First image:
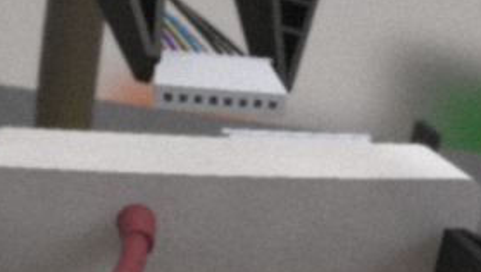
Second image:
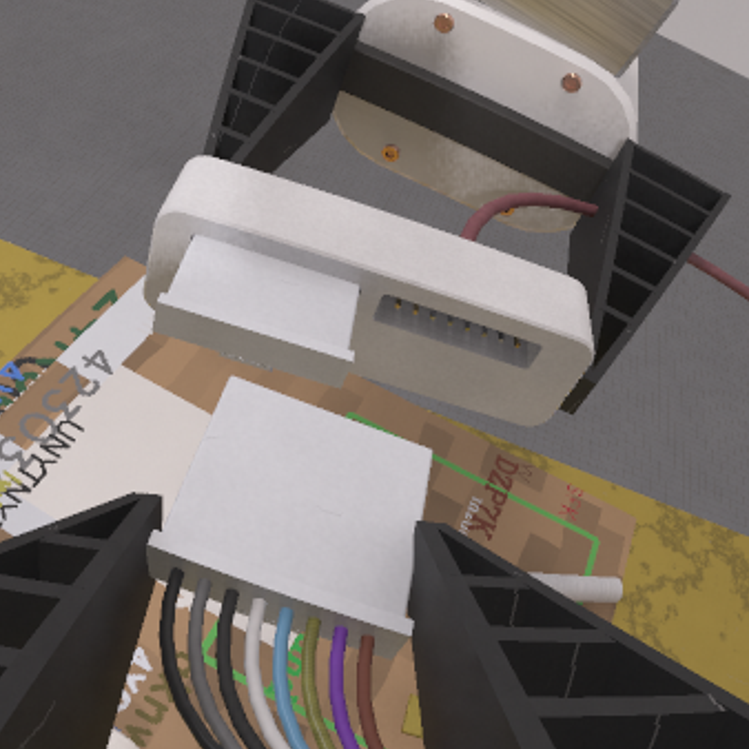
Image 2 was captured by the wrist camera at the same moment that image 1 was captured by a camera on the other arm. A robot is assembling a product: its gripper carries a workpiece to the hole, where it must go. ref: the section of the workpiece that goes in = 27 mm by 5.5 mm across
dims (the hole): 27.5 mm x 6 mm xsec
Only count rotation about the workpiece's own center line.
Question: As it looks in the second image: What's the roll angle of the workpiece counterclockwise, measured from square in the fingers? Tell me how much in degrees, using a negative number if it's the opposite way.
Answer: -11

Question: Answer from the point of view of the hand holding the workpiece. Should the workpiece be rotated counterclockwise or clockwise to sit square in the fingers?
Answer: Counterclockwise

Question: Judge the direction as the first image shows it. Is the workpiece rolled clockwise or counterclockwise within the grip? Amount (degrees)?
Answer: Counterclockwise, 11°

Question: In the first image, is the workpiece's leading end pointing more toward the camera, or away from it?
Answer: Toward

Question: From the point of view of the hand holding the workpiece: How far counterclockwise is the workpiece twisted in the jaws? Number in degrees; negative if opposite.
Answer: -11
